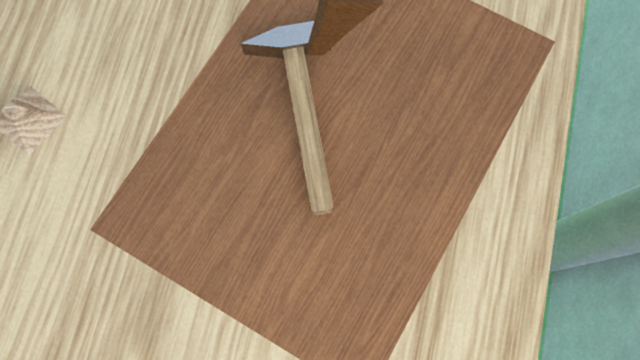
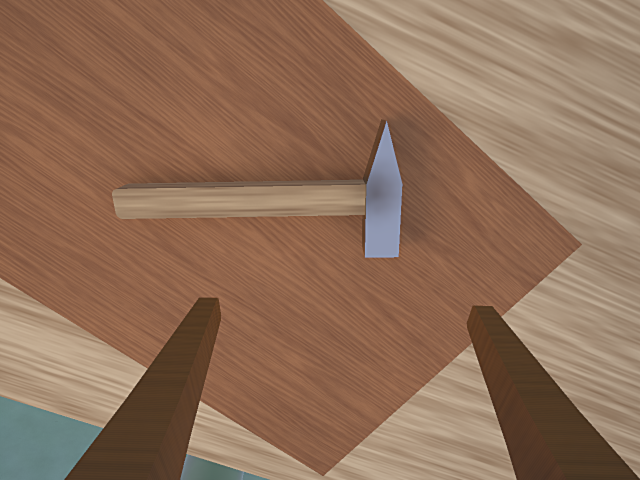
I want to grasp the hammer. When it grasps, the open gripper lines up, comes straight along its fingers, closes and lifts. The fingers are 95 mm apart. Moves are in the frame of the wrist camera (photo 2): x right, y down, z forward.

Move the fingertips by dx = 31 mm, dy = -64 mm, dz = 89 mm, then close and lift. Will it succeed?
No.

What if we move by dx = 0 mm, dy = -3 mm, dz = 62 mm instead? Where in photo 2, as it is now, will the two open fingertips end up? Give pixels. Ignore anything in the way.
(249, 281) and (426, 286)

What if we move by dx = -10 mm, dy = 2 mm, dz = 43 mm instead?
(222, 296) and (416, 302)

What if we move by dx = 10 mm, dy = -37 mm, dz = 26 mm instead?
(256, 213) and (468, 219)

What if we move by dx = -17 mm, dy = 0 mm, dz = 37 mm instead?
(203, 293) and (405, 299)
